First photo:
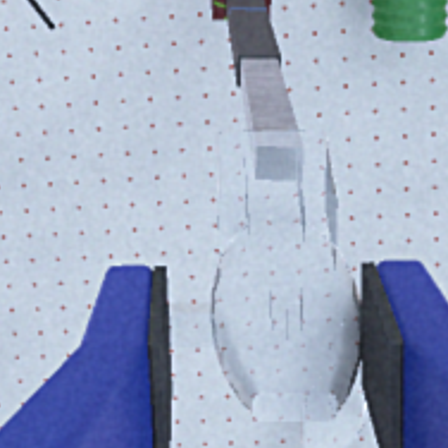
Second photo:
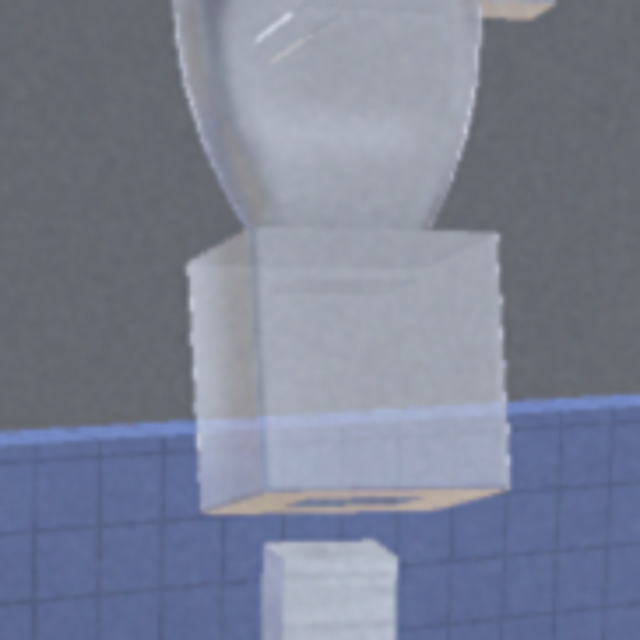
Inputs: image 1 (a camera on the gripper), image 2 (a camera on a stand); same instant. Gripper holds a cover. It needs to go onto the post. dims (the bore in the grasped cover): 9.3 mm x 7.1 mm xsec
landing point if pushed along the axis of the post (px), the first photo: (269, 163)
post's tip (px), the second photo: (329, 550)
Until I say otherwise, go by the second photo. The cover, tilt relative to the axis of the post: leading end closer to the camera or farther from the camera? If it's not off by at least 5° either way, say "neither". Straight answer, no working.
closer
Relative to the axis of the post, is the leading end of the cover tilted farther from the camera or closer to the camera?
closer
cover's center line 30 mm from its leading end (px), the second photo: (333, 109)
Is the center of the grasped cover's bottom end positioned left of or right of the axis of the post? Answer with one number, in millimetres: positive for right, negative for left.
1.7
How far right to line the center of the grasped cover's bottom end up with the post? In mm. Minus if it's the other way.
-1.7
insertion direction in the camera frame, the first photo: [0.10, -0.24, 0.97]
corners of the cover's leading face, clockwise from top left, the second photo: (197, 514), (263, 492), (516, 488), (436, 510)
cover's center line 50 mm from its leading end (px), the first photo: (291, 370)
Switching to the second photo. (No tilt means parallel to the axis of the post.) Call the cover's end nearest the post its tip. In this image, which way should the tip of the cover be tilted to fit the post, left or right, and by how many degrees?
Left, 4 degrees
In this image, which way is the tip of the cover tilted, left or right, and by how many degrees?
Right, 4 degrees
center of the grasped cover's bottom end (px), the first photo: (270, 169)
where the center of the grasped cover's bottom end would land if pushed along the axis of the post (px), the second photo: (353, 549)
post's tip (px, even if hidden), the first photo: (279, 163)
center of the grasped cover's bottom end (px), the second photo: (354, 501)
